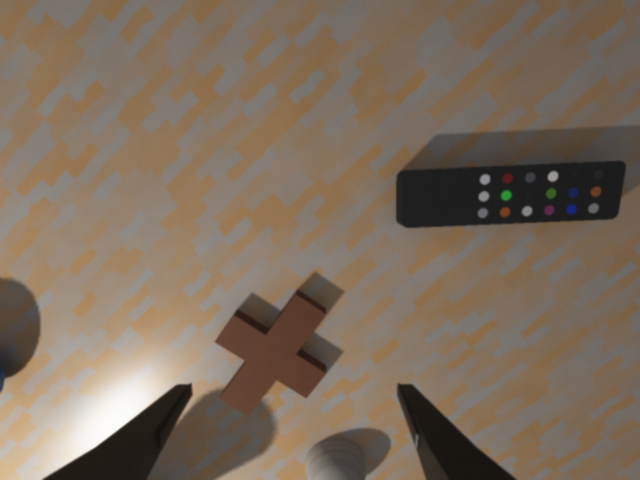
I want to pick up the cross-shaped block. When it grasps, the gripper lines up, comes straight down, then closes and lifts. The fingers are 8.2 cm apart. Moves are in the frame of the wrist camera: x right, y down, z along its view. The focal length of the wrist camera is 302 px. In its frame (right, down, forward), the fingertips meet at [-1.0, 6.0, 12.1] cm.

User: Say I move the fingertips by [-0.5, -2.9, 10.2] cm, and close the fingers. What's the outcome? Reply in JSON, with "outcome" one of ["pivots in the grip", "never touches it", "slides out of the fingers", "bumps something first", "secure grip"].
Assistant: {"outcome": "never touches it"}

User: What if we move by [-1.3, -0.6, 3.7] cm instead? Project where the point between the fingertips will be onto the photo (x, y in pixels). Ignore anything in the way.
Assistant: [275, 342]

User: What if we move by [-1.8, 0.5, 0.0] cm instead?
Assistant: [250, 400]

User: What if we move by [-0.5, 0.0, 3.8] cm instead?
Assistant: [290, 353]
